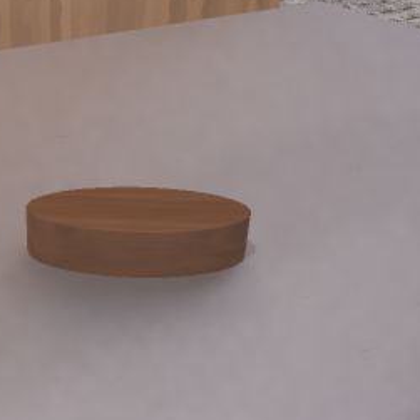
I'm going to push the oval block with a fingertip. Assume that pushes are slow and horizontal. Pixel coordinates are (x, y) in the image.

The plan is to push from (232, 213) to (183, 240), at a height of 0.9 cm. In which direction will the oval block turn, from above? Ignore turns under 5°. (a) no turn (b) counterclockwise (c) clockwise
c
